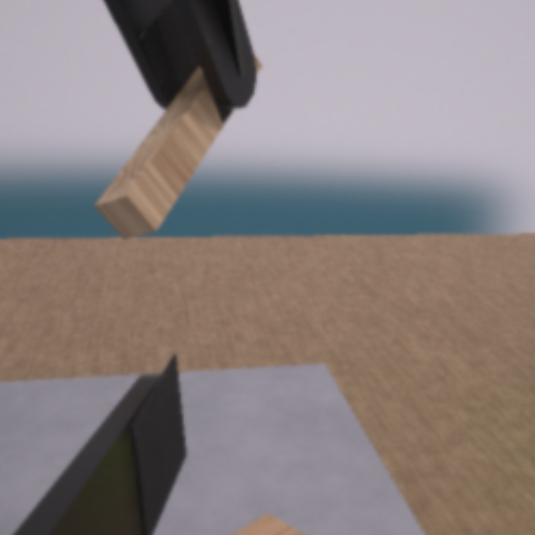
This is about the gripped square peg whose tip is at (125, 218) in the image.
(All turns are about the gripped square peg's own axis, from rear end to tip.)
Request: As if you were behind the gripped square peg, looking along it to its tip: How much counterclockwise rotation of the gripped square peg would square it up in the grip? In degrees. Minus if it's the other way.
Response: 17
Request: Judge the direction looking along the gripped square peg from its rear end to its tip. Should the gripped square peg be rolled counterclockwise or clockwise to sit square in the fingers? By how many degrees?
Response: 17° counterclockwise
